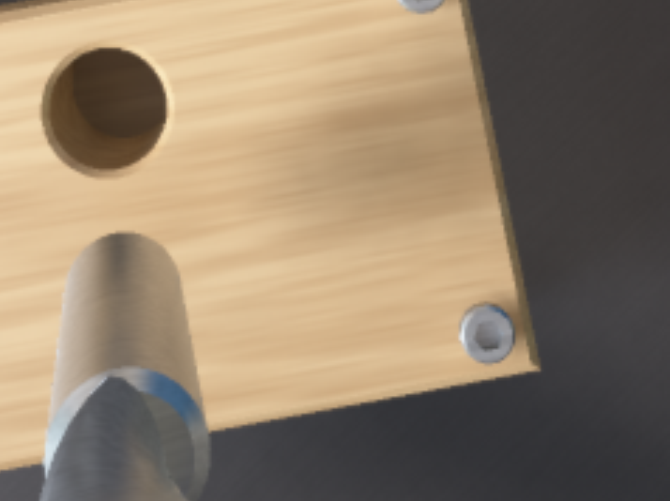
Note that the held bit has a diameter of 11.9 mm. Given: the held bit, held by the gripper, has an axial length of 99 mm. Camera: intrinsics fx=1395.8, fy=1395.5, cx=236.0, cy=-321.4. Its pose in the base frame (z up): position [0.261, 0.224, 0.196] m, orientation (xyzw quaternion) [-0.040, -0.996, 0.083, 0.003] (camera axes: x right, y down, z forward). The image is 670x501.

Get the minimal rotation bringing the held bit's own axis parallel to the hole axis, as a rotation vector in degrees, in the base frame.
[1, 5, 0]

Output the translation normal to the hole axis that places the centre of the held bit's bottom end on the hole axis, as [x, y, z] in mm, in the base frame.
[2.3, -15.5, 0.0]

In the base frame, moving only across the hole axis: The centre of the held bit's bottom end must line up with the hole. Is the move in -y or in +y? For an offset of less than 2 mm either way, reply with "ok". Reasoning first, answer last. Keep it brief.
Move right ≈ -3.5 mm, along [-1.00, 0.08, 0.00]
Move down in the image ≈ -15.3 mm, along [0.08, 1.00, 0.00]
y: -3.5 × 0.08 + -15.3 × 1.0 = -15.6 mm
So: -y

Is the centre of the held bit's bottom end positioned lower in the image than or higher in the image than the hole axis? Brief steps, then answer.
Leading end at (123, 290), hole at (107, 109)
Gap along the axis ≈ 18.8 mm
Pushed straight in, it lands at (136, 246)
Its miss has a component of 137.4 px down in the image
Scale that way ≈ 8.99 px/mm
Offset = 137.4 / 8.99 = 15.3 mm
So: Lower

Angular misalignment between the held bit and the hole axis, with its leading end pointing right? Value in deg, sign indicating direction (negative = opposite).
-5

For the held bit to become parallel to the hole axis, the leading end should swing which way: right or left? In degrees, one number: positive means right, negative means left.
5

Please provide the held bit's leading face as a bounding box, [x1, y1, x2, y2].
[76, 241, 169, 339]

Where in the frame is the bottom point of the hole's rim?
(106, 171)

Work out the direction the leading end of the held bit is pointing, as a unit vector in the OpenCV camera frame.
[-0.09, 0.16, 0.98]

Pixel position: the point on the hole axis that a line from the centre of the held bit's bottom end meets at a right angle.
(91, 134)
